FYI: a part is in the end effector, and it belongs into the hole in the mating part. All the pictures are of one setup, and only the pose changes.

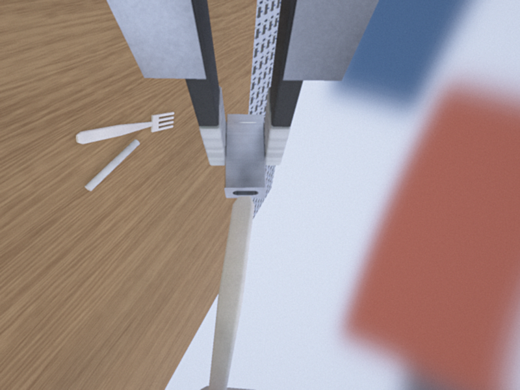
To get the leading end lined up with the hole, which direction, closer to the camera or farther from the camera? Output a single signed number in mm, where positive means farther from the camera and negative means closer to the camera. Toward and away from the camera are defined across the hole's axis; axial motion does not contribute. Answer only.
2.7

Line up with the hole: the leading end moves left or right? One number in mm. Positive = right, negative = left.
0.5

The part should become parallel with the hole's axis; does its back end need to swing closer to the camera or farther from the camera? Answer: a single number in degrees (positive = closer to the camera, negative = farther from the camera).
-2

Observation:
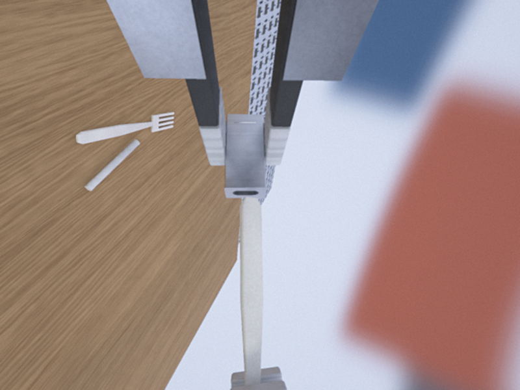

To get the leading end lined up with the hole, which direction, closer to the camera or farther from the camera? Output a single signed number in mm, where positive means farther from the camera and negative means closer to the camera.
1.5

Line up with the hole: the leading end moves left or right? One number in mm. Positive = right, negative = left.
-2.4

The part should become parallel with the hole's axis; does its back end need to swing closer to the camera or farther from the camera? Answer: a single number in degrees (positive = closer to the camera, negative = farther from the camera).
8

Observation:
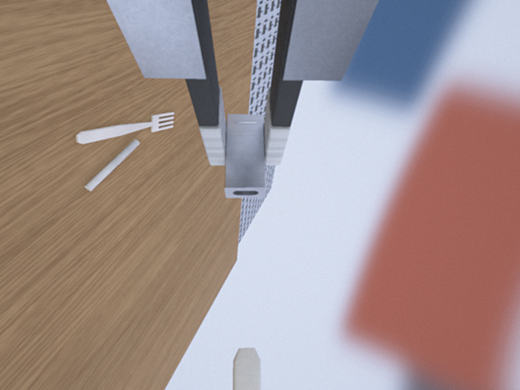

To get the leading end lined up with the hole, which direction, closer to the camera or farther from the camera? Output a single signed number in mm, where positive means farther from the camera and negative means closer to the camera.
0.0

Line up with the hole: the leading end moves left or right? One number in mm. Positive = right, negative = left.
0.0

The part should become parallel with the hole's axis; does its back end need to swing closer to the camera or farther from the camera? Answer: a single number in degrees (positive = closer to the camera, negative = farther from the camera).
0

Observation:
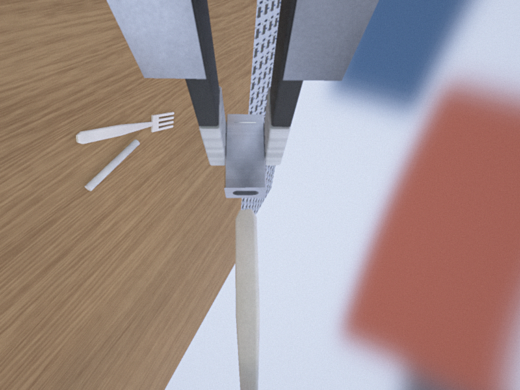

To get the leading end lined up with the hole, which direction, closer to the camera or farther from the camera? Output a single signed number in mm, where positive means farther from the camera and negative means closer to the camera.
0.0

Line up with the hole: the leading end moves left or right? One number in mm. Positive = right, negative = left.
0.0

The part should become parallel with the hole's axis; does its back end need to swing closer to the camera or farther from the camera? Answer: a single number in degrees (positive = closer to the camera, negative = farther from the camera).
2

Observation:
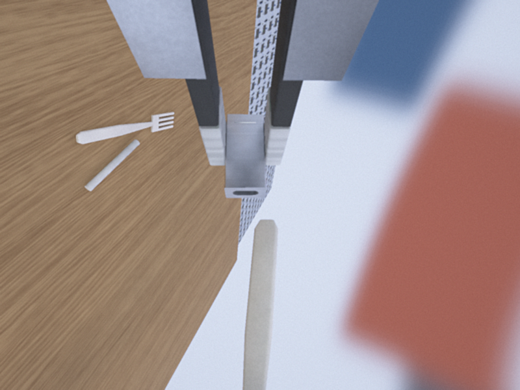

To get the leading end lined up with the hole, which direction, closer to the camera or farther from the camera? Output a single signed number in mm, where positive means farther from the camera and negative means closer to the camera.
6.1

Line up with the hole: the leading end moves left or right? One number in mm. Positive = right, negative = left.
-9.4

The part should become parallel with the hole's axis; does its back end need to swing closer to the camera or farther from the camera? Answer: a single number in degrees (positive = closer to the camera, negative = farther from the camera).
0

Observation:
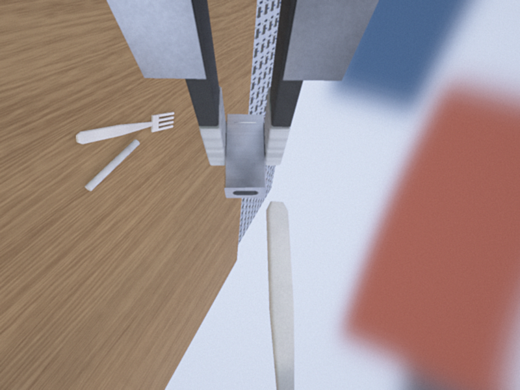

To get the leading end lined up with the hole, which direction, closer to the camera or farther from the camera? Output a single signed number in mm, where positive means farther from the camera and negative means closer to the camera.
5.1

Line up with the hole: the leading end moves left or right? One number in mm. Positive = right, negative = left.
-14.3

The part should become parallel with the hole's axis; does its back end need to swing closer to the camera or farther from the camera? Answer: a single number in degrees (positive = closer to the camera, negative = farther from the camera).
3

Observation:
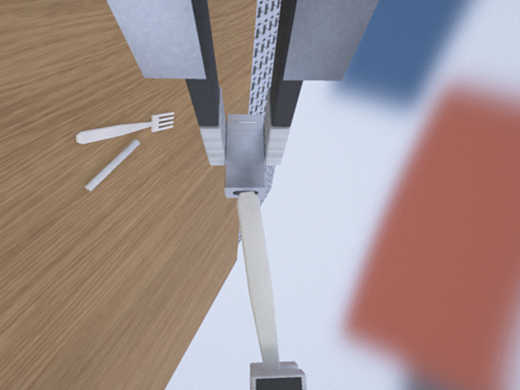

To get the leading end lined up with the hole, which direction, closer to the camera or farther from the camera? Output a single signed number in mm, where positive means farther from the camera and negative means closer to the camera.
4.3

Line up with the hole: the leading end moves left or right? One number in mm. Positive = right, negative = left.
-0.4

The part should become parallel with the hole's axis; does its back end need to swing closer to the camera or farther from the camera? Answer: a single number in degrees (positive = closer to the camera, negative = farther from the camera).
11

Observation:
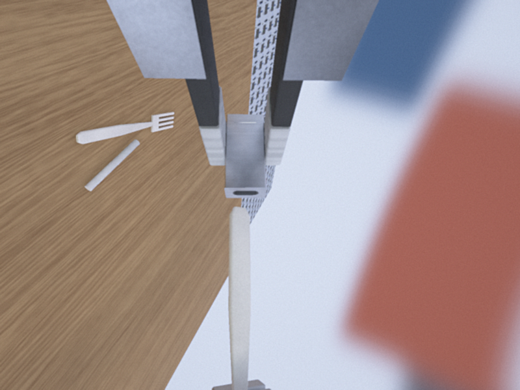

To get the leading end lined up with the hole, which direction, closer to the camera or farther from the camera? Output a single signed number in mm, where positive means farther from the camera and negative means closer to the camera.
-4.4

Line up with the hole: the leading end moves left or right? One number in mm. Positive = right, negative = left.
2.9

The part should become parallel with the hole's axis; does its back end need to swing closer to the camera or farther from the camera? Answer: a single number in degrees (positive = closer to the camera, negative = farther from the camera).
3
